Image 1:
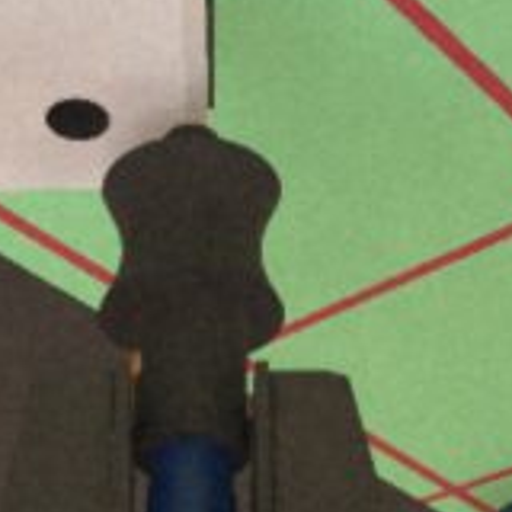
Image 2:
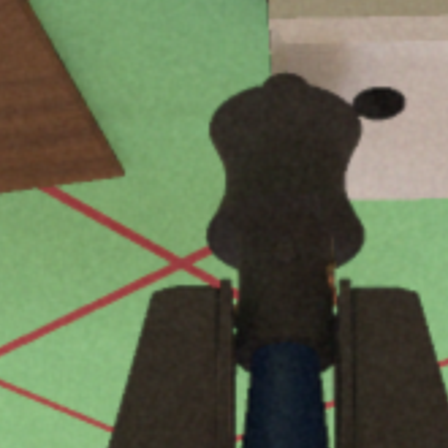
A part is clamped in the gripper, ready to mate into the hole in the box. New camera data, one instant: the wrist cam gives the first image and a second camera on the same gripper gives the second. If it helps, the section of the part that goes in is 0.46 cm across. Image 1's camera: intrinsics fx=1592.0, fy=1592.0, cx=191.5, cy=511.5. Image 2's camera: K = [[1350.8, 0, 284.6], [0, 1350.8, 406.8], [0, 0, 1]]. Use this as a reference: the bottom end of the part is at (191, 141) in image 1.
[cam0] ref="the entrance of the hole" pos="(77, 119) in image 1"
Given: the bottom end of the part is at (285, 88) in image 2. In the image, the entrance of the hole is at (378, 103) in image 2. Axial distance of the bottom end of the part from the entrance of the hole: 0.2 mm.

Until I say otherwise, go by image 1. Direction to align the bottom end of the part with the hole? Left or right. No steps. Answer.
left
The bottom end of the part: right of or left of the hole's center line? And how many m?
right, 0.0087 m
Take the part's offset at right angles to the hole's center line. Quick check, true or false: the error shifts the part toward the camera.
False
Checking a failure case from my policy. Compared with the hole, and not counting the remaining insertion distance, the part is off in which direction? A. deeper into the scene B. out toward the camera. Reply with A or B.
A
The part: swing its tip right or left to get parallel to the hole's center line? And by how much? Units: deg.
0°
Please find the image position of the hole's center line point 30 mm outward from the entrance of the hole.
(64, 473)
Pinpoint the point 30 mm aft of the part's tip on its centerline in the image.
(191, 491)
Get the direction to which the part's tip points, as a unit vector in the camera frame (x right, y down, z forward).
[0.00, -0.90, 0.43]
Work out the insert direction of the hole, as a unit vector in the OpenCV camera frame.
[0.00, -0.90, 0.43]
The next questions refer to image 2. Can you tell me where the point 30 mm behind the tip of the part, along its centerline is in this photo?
(285, 386)
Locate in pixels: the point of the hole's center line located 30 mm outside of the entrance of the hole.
(389, 397)
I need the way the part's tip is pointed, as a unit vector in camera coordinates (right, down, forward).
[0.00, -0.90, 0.43]
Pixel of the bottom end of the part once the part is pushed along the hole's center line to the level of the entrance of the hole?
(285, 86)
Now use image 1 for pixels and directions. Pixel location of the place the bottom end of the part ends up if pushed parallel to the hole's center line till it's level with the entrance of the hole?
(191, 140)
